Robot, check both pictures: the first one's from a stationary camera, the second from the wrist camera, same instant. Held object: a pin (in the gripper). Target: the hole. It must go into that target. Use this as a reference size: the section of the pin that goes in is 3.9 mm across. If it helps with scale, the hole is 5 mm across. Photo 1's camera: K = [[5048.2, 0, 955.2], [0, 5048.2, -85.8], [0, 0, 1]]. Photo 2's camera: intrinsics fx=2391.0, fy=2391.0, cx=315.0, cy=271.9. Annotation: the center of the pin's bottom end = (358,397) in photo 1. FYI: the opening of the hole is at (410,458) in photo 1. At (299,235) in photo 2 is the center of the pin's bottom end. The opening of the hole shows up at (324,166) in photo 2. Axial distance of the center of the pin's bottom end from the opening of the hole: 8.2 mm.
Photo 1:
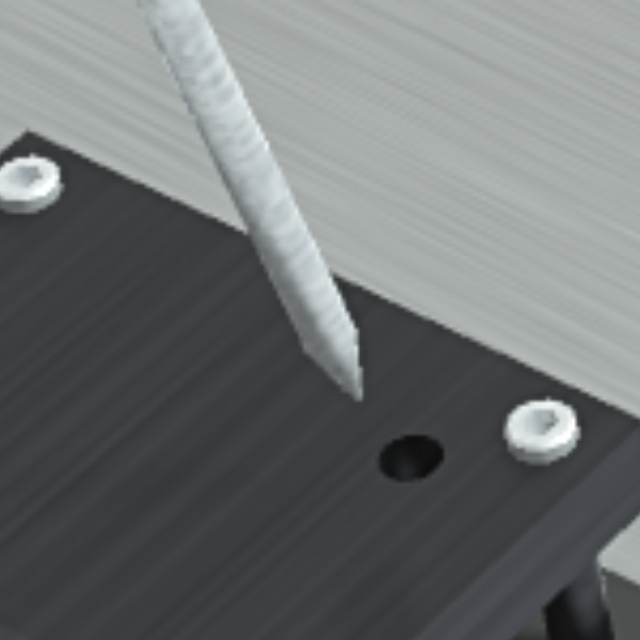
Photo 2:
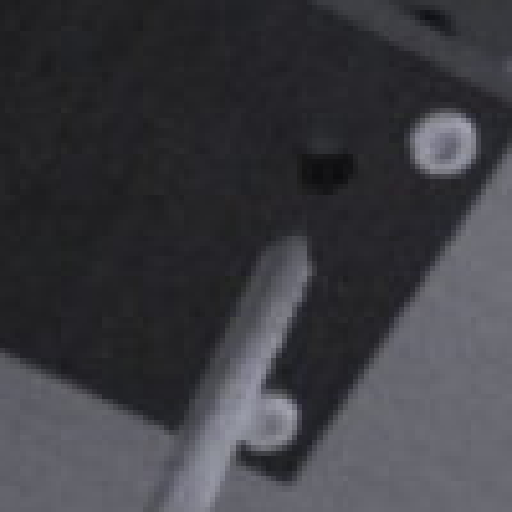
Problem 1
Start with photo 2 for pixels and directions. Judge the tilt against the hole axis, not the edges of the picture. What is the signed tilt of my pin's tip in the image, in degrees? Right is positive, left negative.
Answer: 11°

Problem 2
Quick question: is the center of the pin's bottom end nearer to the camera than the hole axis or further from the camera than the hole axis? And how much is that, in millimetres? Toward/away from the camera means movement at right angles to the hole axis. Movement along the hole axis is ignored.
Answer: Further, 2.2 mm

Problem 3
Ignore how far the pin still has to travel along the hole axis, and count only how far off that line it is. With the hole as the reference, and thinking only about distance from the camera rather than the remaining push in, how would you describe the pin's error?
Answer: Further from the camera than the target
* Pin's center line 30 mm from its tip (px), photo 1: (208,86)
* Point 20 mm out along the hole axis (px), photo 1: (367,257)
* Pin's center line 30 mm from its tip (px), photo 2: (214,423)
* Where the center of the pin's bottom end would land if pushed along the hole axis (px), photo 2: (299,190)
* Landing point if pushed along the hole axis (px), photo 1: (376,478)

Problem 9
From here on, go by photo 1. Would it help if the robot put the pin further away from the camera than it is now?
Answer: Yes

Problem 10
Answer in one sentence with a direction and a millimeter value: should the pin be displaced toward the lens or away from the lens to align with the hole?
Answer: It should be displaced 1.3 mm away from the lens.
